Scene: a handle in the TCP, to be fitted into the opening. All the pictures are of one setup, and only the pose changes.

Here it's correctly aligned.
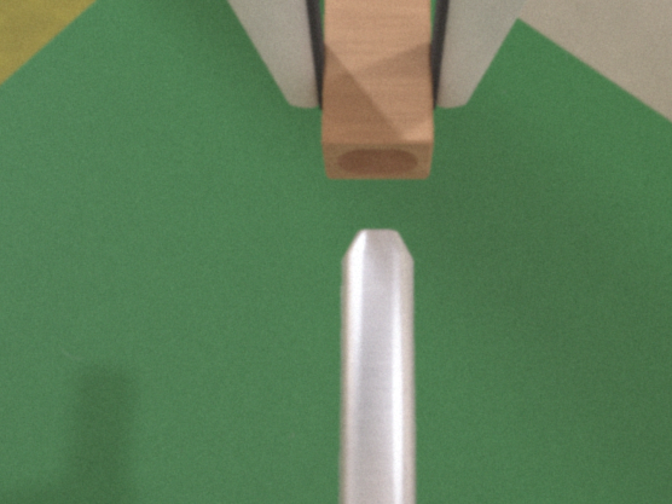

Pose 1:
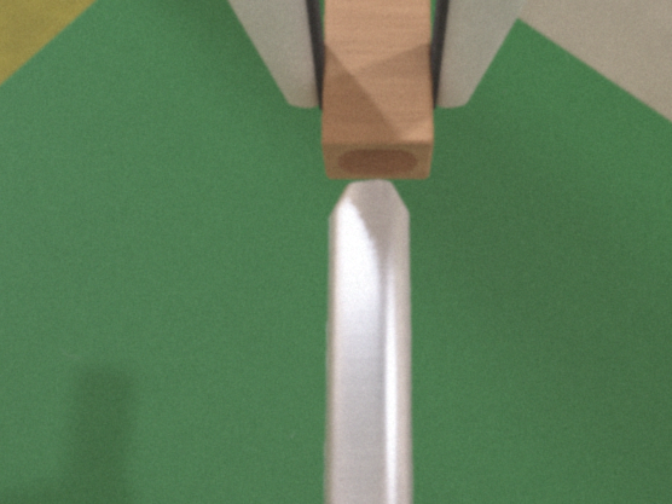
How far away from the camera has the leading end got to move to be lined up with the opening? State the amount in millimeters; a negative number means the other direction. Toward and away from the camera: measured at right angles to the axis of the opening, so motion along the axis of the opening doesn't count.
14.7

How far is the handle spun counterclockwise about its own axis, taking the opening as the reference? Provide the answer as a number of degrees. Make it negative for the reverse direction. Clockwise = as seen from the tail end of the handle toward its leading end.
16

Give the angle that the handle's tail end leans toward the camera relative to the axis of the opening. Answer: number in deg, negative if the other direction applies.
0

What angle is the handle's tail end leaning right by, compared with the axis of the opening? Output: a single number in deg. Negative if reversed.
0
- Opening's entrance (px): (377, 162)
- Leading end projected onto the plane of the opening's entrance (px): (369, 111)

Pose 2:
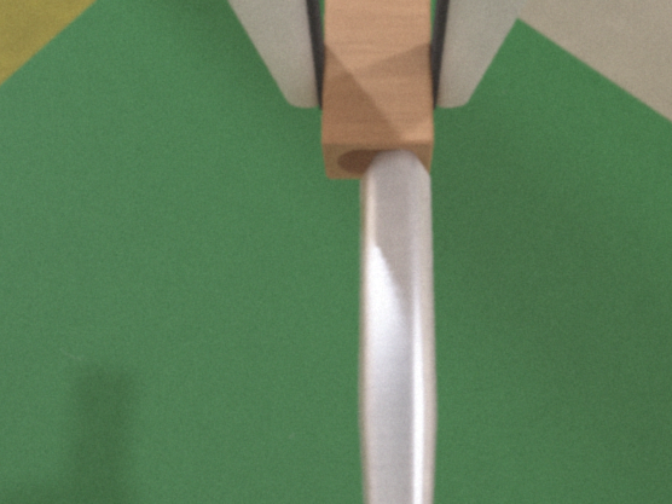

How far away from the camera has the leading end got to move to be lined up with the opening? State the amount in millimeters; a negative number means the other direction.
2.2

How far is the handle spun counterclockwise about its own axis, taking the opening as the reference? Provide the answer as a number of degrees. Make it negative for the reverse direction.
11

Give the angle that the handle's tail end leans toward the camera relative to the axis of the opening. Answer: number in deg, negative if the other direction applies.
5

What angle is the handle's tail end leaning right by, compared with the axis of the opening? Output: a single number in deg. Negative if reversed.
0
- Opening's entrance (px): (377, 162)
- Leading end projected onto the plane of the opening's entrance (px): (394, 155)

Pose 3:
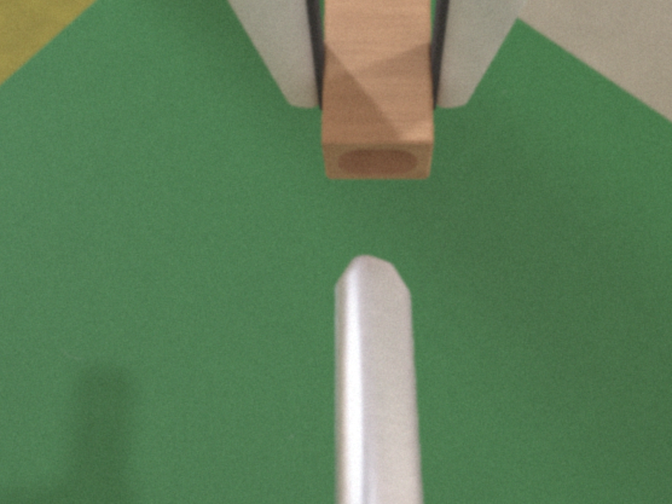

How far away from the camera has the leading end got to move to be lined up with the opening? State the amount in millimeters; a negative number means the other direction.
9.2

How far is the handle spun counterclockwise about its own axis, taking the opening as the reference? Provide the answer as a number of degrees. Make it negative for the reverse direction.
-33

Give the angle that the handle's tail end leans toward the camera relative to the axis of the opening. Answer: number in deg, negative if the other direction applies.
16

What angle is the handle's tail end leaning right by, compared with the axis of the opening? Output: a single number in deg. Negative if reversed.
2
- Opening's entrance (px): (377, 162)
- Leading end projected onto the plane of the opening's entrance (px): (372, 131)

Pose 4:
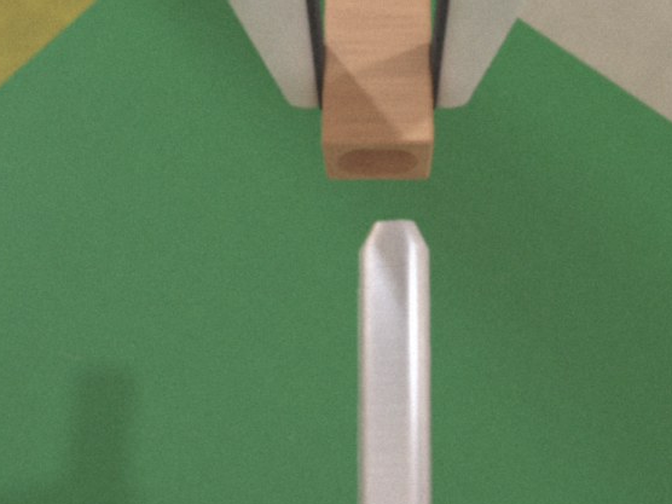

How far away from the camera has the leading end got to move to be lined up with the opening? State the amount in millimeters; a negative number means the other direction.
0.6

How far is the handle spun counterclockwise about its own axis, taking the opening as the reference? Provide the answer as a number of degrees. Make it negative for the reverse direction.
15

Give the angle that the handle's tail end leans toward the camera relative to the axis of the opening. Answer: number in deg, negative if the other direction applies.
-7

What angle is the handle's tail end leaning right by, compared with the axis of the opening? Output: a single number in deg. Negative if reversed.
0
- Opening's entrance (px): (377, 162)
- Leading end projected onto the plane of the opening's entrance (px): (393, 160)
